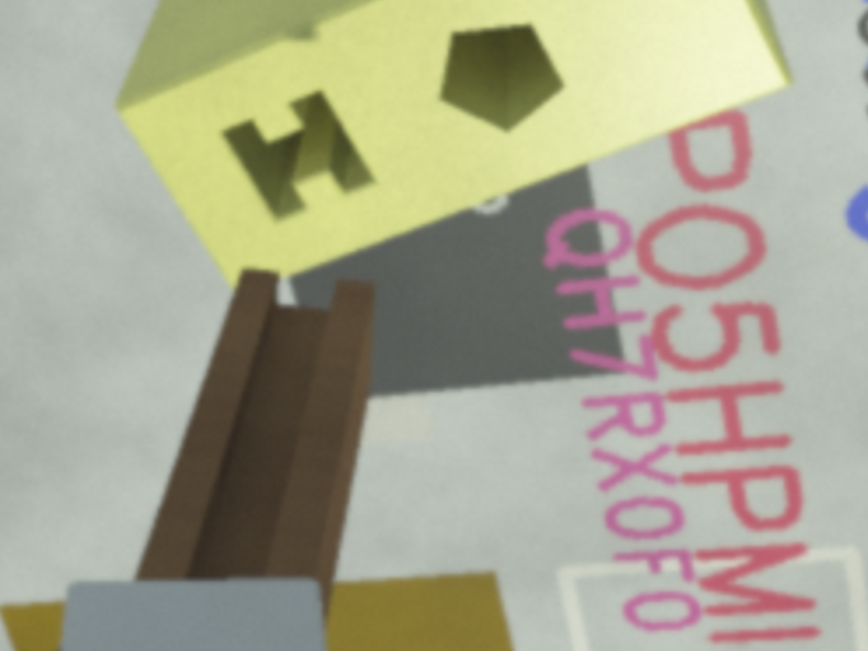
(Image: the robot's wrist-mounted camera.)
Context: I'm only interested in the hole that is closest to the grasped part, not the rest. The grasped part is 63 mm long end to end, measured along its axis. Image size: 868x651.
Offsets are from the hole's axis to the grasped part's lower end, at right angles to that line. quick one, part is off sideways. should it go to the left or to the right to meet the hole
to the left

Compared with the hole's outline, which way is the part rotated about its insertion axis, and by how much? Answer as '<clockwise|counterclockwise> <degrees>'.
clockwise 30

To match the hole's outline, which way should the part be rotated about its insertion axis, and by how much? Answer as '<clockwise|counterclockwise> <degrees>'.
counterclockwise 30

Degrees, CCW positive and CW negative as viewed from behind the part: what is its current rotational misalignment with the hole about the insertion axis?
-30°

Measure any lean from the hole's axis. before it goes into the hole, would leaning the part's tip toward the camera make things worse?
no

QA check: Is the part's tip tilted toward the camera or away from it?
The tip is tilted 3° away from the camera.

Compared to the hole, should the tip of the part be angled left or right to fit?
Left.

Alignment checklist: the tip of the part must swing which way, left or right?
left

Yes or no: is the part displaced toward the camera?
Yes

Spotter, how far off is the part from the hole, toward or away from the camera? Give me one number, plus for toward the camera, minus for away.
+2.9 mm
